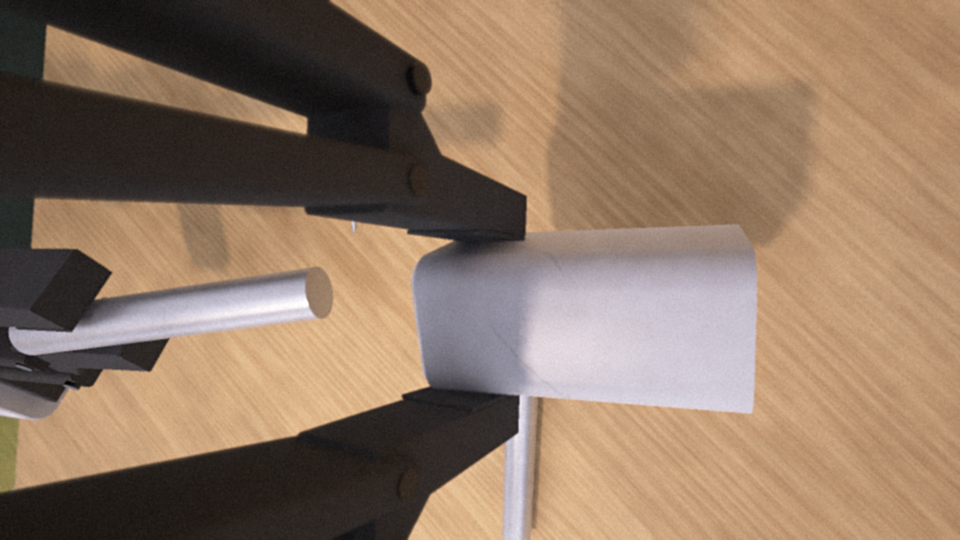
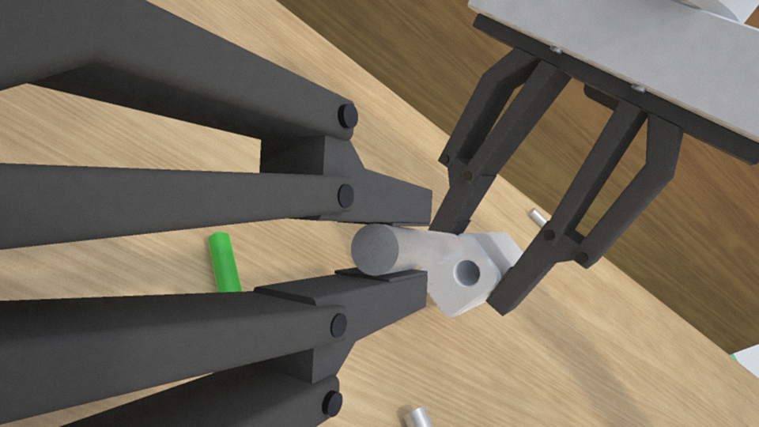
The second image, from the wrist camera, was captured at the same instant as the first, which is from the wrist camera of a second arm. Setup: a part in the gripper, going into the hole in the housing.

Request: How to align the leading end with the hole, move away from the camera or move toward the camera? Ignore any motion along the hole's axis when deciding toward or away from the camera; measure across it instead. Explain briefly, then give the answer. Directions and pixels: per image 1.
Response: Image 1: leading end at (319, 292), hole at (441, 320)
Image 2: leading end at (449, 247), hole at (466, 273)
Let g be the gap along the axis, d the offset away from image 1's camera, and s the offset downward in image 1
s ≈ -6.0 mm
In image 1 it looks 28.2 mm out along the axis: 0.9 g - 0.43 d - 0.01 s = 28.2
In image 2 it looks 4.1 mm out along the axis: 0.36 g + 0.72 d - 0.59 s = 4.1
Solving: g = 25.5 mm, d = -12.0 mm
Answer: Away
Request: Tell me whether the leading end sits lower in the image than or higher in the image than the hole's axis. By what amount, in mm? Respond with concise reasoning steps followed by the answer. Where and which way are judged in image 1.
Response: Leading end at (319, 292), hole at (441, 320)
Gap along the axis ≈ 25.5 mm
Pushed straight in, it lands at (417, 293)
Its miss has a component of 26.7 px up in the image
Scale that way ≈ 4.46 px/mm
Offset = 26.7 / 4.46 = 6.0 mm
Answer: 6.0 mm higher
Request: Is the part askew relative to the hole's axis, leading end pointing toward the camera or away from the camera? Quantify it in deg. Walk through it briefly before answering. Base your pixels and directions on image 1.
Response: Leading end at (319, 292)
50 mm back along its center line: (141, 317)
If it were straight, that would be at (165, 291)
The difference has a component of 25.3 px toward the camera
At about 3.67 px/mm, that's 25.3 / 3.67 = 6.9 mm
Its rear end leans asin(6.9 / 50) = 8° that way, so its leading end points away from the camera
Answer: 8° away
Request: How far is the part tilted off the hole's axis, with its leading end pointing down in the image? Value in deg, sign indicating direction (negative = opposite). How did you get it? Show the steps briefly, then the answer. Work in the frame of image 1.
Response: Leading end at (319, 292)
50 mm back along its center line: (141, 317)
If it were straight, that would be at (165, 291)
The difference has a component of 26.0 px down in the image
At about 3.87 px/mm, that's 26.0 / 3.87 = 6.7 mm
Its rear end leans asin(6.7 / 50) = 8° that way, so its leading end points up in the image
Answer: -8
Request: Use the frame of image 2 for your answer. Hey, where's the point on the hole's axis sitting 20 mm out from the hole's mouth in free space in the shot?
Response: (450, 277)
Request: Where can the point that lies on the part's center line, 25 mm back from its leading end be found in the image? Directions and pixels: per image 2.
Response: (435, 248)
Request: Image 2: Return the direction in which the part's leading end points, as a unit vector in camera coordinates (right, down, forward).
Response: [0.36, 0.06, 0.93]
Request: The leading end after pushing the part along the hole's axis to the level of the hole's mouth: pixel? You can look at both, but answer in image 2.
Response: (470, 245)
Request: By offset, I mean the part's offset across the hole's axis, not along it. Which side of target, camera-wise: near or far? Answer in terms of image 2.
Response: Near.
